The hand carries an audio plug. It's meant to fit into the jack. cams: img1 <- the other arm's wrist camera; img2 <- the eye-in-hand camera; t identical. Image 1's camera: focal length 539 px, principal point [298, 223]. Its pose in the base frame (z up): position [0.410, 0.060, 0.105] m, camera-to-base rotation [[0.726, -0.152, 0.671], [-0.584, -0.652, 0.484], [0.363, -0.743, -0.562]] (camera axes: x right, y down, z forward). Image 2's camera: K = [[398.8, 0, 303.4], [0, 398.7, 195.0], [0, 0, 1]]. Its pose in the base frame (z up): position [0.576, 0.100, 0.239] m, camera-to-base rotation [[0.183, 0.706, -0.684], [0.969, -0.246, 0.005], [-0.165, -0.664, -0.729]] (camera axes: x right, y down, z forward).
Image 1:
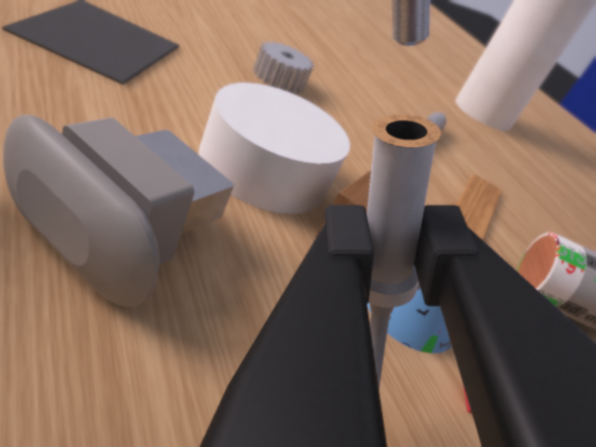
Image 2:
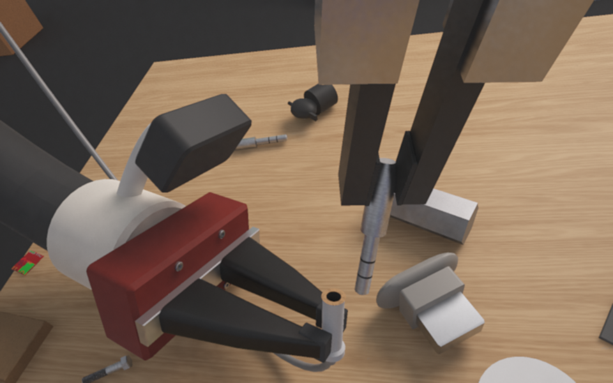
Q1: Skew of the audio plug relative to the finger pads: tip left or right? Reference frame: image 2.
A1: Left
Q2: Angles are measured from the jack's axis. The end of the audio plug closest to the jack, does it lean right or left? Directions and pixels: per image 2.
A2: It leans left.
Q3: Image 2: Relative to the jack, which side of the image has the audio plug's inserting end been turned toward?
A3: Left
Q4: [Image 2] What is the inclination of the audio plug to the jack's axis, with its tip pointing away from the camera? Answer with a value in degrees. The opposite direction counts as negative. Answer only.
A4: -5.3
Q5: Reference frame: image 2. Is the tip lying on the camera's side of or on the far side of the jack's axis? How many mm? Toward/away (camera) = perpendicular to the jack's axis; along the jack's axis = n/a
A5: 6.6 mm to the camera's side
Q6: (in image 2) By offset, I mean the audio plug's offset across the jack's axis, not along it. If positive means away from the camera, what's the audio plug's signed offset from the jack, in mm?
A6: -6.6 mm
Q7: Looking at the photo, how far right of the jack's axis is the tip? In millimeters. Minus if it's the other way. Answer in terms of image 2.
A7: 12.1
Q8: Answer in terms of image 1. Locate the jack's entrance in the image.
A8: [406, 130]
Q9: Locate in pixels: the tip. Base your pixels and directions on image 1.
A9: [410, 41]
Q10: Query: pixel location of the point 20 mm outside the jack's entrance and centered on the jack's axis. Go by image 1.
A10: [423, 6]
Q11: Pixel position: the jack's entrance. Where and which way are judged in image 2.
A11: [333, 296]
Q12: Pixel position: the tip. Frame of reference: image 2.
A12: [361, 292]
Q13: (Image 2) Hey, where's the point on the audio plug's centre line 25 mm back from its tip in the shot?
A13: [371, 241]
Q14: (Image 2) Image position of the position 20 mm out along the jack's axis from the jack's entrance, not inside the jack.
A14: [335, 261]
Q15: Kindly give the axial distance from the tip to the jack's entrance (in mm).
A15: 10.0
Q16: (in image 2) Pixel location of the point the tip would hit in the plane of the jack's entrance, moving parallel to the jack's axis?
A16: [360, 309]
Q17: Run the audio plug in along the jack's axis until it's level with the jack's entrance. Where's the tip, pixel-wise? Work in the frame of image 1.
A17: [403, 94]
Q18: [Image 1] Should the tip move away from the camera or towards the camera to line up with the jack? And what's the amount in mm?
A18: 13.7 mm towards
